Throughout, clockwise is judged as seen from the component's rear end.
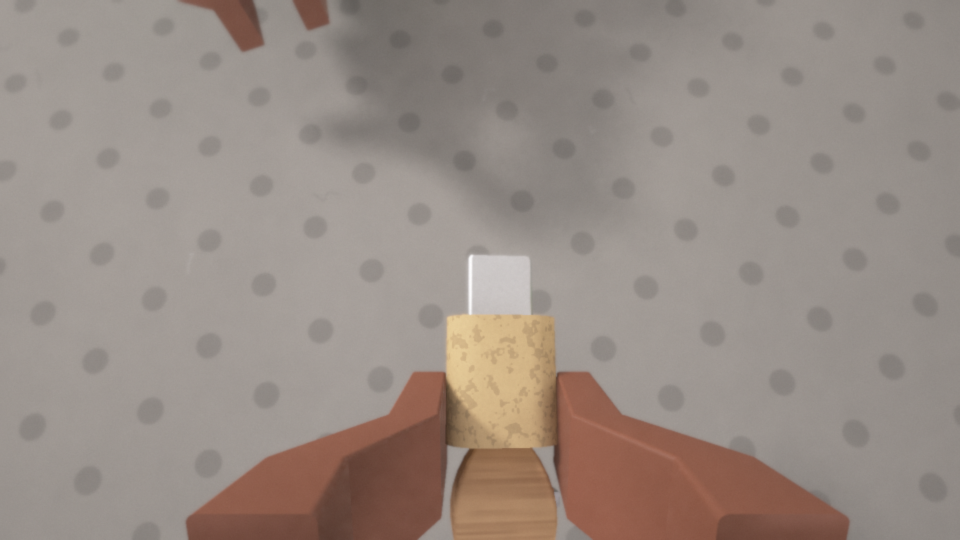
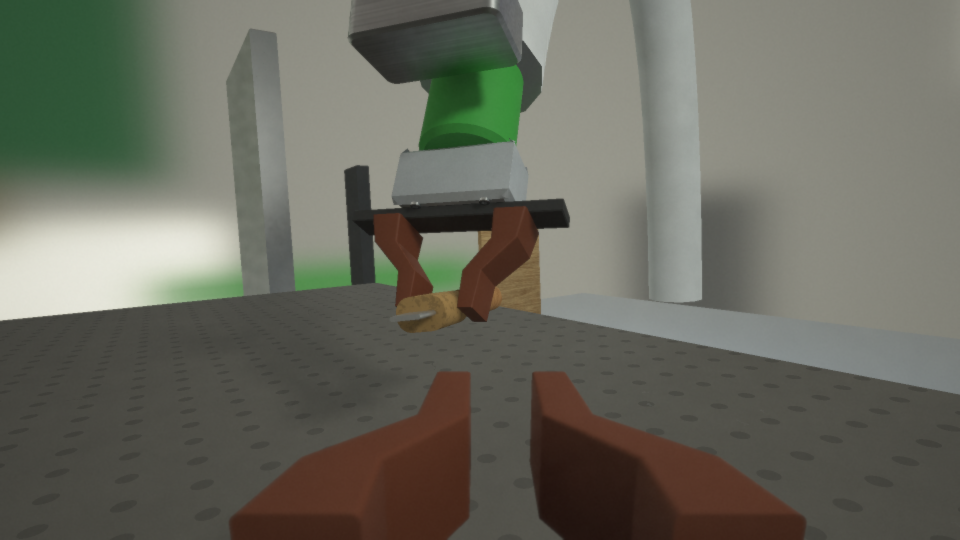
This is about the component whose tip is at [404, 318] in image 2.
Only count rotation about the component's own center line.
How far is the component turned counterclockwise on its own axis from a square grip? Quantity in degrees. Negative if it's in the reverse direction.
-6.5
